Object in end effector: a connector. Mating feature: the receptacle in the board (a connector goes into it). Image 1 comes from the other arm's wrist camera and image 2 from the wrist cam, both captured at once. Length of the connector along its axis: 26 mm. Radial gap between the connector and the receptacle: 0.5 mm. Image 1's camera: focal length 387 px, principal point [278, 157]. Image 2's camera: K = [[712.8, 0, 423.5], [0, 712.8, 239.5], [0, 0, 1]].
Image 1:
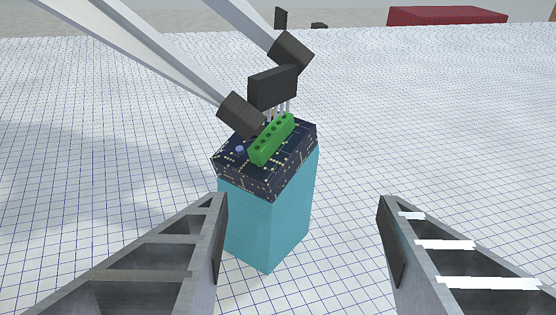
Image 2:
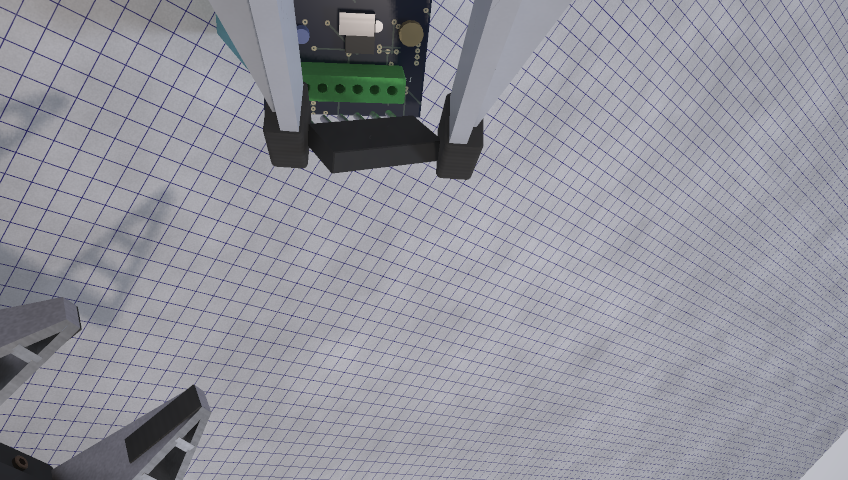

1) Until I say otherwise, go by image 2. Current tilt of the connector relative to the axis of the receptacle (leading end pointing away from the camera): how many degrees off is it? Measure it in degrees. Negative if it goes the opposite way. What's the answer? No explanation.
-2

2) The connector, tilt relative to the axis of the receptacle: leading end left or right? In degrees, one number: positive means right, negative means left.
-21

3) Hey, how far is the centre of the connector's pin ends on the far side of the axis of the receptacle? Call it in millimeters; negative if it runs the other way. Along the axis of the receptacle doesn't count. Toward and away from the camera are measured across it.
3.3

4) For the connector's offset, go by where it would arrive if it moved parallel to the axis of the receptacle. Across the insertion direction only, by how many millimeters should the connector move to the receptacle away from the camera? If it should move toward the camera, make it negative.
-3.3 mm

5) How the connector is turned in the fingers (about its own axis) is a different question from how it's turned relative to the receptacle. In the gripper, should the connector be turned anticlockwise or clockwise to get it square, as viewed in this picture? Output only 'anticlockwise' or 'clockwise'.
anticlockwise

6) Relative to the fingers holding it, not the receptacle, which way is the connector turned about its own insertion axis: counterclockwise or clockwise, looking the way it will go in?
Clockwise

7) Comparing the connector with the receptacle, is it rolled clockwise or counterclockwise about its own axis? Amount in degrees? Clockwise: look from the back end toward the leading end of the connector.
4° clockwise

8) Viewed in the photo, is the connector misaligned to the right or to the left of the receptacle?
Left

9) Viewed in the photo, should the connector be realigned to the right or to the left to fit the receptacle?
Right
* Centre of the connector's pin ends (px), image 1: [272, 119]
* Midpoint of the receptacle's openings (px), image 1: [270, 131]
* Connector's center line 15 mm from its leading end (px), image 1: [273, 91]
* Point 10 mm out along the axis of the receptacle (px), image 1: [267, 118]
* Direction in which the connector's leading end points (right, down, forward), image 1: [-0.05, 0.85, 0.52]
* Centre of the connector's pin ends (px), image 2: [348, 116]
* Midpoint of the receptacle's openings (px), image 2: [348, 89]
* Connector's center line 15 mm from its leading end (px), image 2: [371, 138]
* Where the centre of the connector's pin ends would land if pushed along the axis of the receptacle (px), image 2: [346, 100]
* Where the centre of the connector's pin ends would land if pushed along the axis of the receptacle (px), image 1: [275, 134]

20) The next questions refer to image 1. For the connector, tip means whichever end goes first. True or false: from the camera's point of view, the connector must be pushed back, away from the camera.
True

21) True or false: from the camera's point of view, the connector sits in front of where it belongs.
True

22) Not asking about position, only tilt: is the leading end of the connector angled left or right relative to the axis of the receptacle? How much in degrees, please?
14° left

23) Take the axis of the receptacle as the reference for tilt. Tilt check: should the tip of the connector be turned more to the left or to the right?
right
